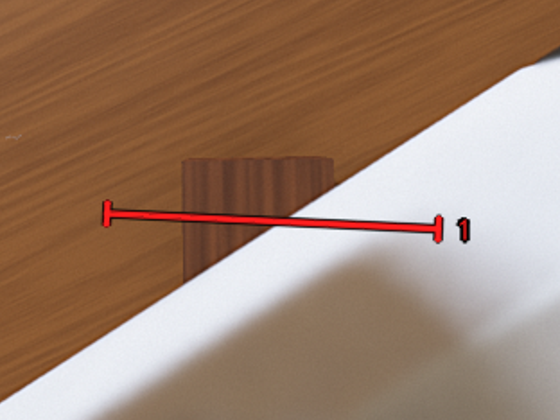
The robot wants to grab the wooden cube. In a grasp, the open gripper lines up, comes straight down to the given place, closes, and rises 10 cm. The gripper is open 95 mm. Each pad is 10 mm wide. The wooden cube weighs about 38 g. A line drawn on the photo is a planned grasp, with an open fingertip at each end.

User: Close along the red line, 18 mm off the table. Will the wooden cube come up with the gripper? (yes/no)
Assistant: yes
